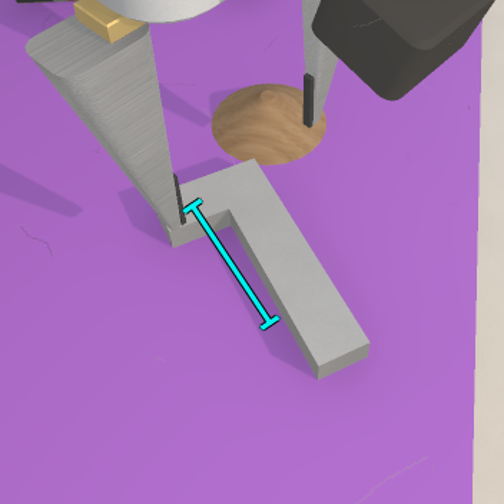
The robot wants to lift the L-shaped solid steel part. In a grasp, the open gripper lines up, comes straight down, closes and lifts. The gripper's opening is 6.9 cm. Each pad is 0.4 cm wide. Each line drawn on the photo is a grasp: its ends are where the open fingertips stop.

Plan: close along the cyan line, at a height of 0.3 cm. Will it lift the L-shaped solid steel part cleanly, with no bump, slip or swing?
No
